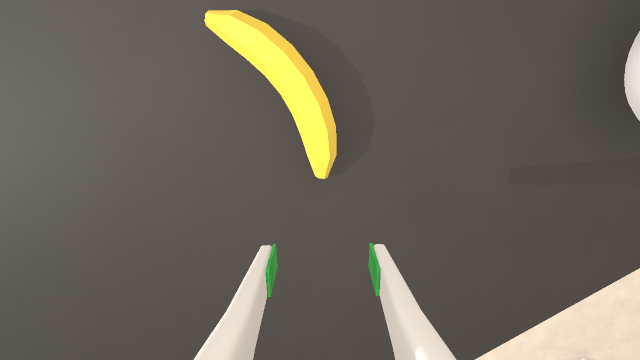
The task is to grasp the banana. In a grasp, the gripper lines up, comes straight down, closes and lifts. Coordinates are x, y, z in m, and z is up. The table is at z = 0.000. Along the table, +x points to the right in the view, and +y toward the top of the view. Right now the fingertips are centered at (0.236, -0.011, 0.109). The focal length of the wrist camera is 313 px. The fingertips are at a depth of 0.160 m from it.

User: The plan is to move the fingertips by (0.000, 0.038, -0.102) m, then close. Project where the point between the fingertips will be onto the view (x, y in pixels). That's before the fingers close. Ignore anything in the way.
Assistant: (321, 142)

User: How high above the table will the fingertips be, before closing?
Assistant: 0.007 m

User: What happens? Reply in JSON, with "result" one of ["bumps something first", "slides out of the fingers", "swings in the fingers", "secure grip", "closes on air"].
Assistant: {"result": "secure grip"}

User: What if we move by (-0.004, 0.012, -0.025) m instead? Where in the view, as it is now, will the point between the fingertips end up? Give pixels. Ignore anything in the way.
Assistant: (316, 212)

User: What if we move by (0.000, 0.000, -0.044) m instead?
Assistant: (322, 218)

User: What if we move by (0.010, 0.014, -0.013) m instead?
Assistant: (341, 218)

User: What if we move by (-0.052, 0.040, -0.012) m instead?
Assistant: (220, 173)
